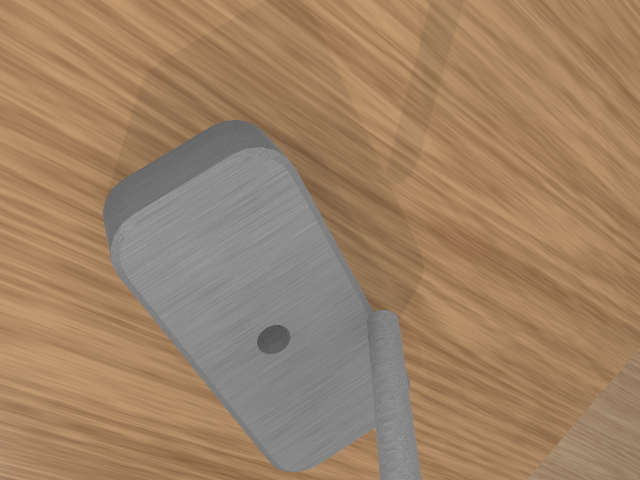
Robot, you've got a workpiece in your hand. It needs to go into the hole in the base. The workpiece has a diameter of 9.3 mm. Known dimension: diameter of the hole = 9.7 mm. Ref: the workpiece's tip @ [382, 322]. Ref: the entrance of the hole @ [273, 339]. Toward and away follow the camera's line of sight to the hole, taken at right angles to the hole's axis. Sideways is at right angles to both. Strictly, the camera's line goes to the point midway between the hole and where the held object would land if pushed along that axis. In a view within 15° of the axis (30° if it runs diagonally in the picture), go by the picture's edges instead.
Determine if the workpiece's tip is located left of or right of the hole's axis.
Right
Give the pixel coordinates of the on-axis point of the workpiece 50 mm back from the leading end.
[398, 462]
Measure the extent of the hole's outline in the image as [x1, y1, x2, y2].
[257, 325, 290, 354]
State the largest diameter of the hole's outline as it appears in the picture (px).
35 px
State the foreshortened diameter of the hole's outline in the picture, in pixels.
27 px
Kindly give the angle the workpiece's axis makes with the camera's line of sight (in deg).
40°
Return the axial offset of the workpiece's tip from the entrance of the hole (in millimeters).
3 mm
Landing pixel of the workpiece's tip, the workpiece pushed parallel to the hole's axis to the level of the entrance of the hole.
[378, 316]
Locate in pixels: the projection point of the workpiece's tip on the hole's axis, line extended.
[276, 345]
